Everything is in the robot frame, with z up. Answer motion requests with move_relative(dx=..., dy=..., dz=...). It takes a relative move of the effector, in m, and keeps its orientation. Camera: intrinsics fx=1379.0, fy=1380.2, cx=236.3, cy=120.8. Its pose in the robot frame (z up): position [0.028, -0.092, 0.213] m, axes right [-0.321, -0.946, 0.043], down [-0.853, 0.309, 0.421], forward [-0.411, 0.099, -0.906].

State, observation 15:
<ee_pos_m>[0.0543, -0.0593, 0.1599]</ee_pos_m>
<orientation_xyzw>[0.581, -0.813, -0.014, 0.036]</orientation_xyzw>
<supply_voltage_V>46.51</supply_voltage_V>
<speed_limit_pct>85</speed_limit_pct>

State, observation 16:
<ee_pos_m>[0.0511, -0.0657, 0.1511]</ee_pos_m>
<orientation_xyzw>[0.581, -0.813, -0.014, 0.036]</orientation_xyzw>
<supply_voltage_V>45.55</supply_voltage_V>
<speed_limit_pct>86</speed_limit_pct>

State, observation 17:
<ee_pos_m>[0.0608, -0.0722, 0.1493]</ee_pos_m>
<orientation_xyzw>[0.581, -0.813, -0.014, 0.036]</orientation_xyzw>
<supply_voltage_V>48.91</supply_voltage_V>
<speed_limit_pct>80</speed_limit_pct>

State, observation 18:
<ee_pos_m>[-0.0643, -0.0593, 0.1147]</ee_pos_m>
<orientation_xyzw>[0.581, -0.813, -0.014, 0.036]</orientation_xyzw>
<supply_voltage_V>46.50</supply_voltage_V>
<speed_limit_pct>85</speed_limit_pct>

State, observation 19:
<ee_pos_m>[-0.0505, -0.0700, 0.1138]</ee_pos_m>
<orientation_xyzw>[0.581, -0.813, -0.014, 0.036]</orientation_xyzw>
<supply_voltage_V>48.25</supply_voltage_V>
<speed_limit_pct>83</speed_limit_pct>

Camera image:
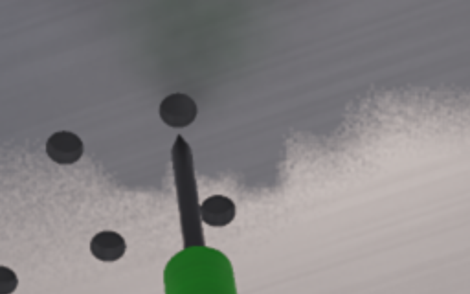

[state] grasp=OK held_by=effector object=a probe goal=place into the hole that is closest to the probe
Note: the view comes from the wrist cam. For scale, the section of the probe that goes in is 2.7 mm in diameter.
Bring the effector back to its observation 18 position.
move_relative(dx=-0.0138, dy=0.0107, dz=0.0009)
